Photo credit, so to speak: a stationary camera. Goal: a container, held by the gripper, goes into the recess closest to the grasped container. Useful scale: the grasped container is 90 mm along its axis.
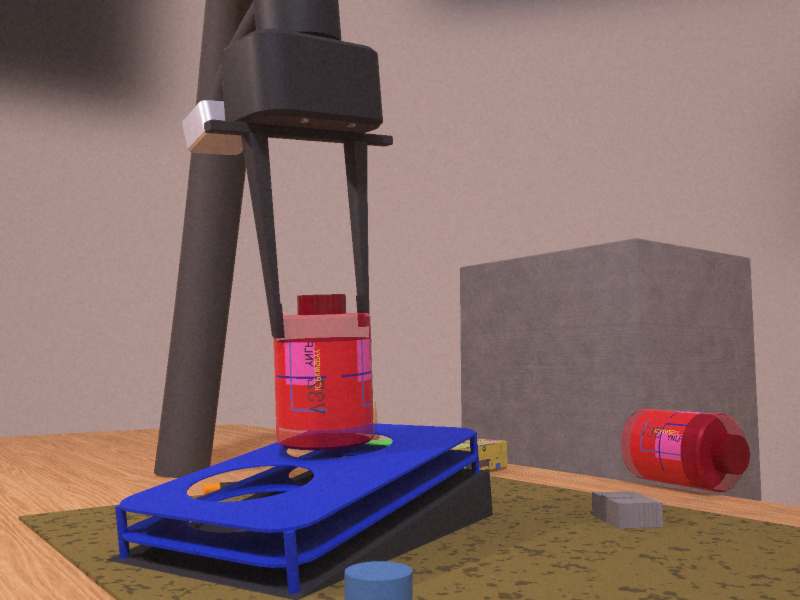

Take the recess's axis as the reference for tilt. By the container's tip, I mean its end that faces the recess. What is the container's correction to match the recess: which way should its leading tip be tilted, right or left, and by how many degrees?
Right, 3 degrees

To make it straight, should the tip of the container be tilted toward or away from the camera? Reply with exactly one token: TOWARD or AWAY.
AWAY

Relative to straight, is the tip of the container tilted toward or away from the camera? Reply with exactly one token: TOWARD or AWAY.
TOWARD

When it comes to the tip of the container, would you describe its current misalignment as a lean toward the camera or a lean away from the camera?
Toward

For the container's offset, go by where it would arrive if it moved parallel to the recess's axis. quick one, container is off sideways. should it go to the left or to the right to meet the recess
to the right

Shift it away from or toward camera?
Away
